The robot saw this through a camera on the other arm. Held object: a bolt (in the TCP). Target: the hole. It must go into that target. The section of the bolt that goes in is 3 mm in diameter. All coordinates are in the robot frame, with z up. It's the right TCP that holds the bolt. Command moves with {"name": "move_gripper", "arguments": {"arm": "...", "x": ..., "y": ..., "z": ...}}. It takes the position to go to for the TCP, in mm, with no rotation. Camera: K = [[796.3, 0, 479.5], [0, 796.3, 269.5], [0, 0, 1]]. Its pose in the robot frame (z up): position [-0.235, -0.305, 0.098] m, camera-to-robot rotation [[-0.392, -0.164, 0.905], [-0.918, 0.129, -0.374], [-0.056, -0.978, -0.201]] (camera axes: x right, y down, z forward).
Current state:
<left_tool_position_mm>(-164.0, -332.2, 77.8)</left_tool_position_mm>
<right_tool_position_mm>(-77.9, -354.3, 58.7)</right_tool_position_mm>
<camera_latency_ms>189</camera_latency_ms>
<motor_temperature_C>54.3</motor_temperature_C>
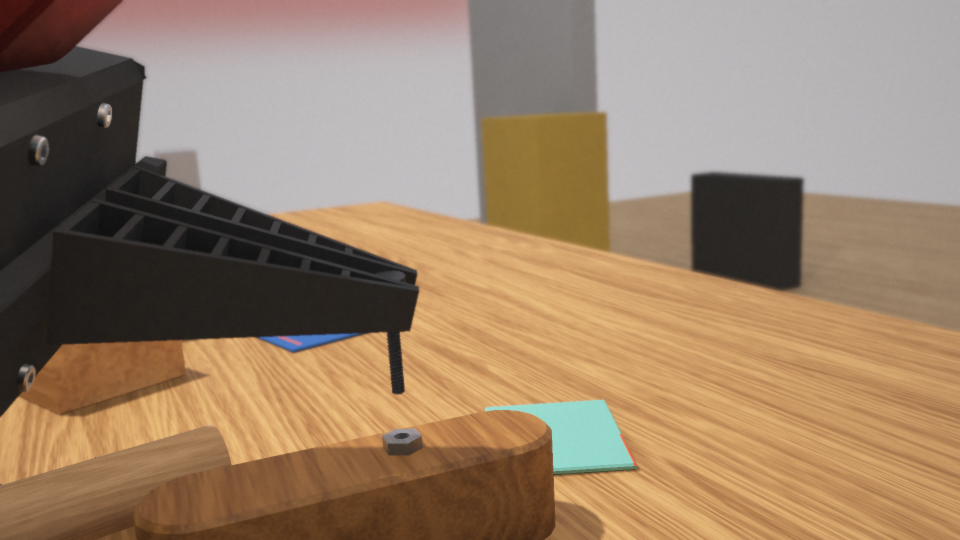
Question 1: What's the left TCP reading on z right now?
77.8 mm
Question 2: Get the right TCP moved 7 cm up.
{"name": "move_gripper", "arguments": {"arm": "right", "x": -77.9, "y": -354.3, "z": 128.7}}
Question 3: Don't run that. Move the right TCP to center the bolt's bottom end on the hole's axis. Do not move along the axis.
{"name": "move_gripper", "arguments": {"arm": "right", "x": -77.7, "y": -354.3, "z": 58.7}}
